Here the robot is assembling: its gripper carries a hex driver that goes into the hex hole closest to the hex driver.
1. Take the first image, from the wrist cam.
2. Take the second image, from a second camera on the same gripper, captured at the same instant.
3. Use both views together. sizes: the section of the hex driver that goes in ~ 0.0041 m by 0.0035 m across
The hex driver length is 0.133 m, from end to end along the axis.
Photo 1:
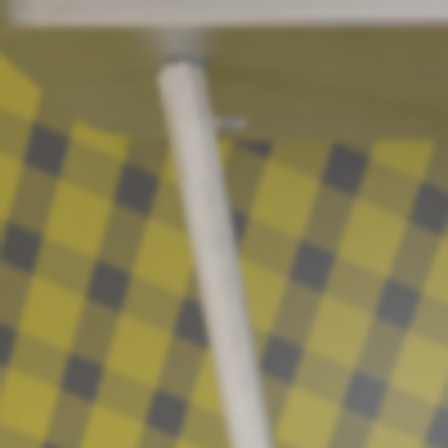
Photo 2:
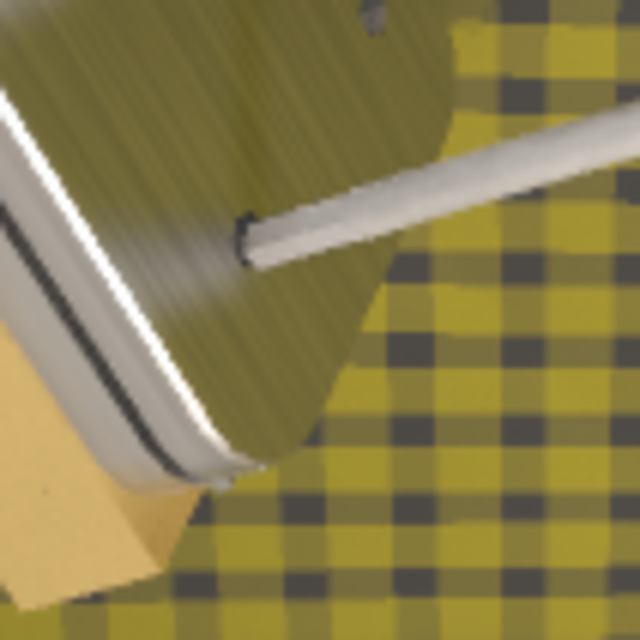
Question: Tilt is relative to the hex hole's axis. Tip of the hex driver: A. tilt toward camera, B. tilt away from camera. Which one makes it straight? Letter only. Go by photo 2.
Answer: A
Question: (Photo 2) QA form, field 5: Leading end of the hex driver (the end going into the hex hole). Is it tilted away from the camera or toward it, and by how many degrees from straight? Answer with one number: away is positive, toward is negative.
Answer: 16°
